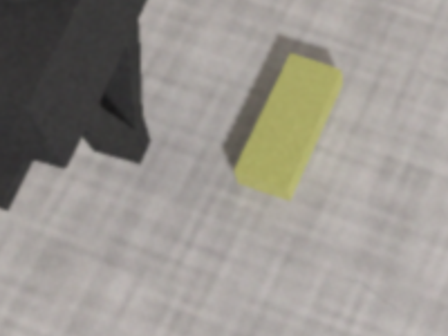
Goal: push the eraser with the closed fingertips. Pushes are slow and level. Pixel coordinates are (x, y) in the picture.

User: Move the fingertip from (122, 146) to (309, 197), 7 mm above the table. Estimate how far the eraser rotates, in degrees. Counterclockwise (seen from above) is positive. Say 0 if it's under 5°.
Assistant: 53

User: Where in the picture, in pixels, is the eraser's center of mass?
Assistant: (290, 125)

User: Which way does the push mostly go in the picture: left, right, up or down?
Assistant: right
